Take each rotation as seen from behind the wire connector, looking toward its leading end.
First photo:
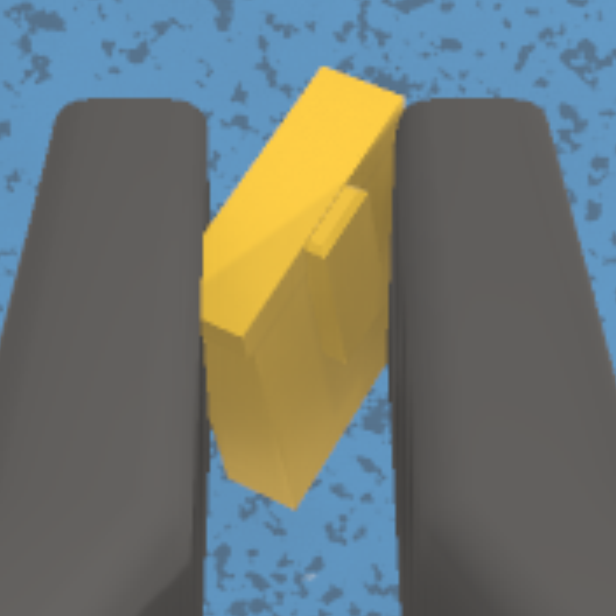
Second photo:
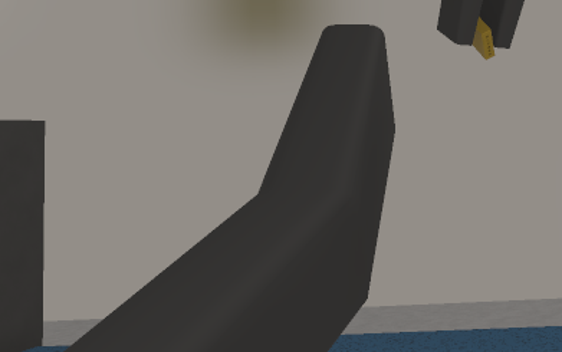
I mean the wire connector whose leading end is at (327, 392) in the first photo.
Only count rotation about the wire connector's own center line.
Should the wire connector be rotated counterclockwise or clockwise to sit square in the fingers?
counterclockwise

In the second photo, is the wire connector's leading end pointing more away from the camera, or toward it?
toward
